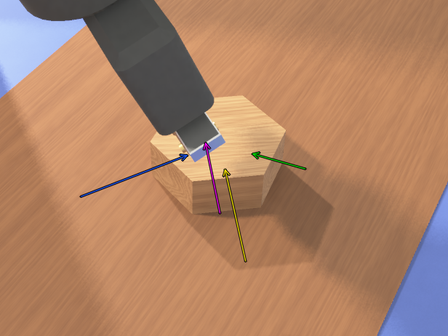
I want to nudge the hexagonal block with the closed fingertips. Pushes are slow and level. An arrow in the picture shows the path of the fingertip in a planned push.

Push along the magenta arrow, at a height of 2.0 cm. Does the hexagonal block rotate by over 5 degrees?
Yes.
